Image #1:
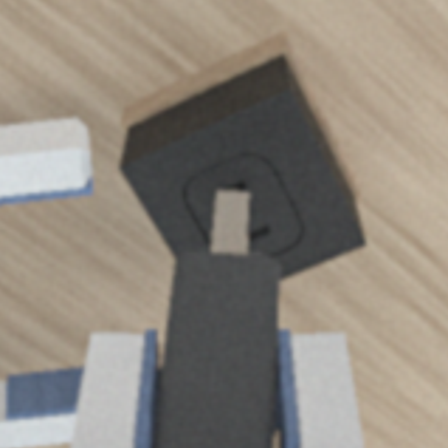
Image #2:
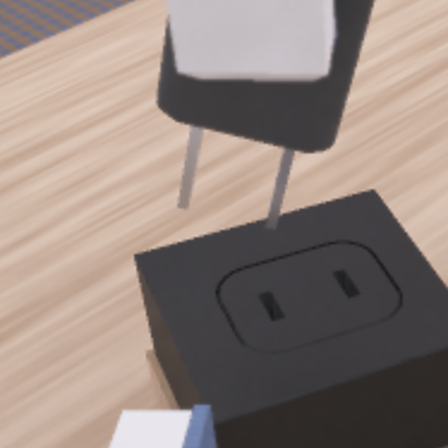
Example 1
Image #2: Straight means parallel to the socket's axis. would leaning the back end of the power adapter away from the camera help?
yes
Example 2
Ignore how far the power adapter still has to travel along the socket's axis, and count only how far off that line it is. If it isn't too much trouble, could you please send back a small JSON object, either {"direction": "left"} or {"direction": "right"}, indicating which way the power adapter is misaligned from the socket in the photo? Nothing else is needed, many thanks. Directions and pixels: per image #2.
{"direction": "left"}
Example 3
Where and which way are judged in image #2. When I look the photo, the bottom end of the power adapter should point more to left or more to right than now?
right
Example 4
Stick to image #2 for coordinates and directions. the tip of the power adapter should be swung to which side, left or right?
right
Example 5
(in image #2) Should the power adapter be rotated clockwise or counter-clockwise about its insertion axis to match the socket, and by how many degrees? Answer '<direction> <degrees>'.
counter-clockwise 27
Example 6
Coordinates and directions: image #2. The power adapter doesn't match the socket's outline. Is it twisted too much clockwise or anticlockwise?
clockwise
